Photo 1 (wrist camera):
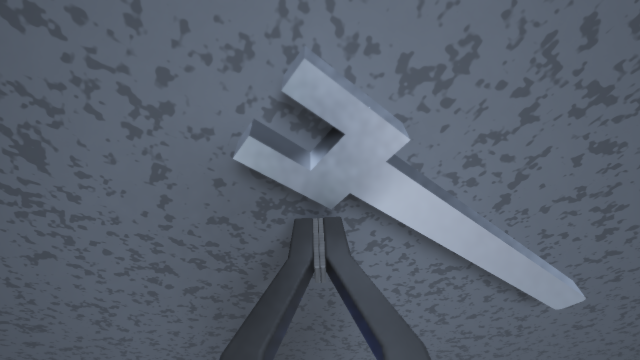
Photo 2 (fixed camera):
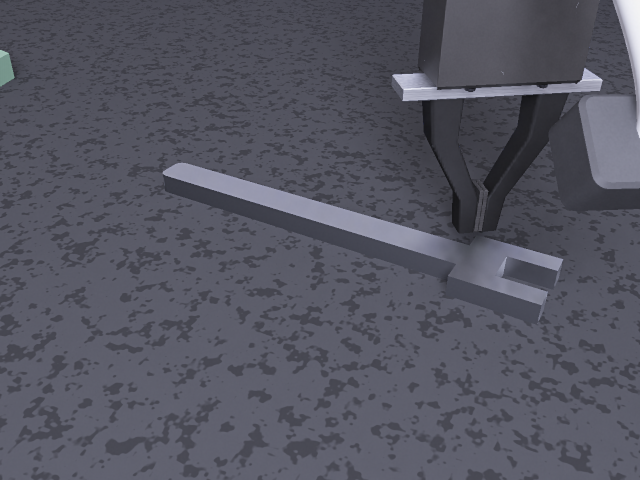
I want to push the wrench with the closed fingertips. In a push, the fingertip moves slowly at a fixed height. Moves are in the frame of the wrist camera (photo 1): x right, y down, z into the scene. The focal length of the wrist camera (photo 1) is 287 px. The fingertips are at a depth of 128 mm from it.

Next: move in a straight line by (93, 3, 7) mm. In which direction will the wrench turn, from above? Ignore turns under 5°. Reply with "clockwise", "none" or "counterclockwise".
none
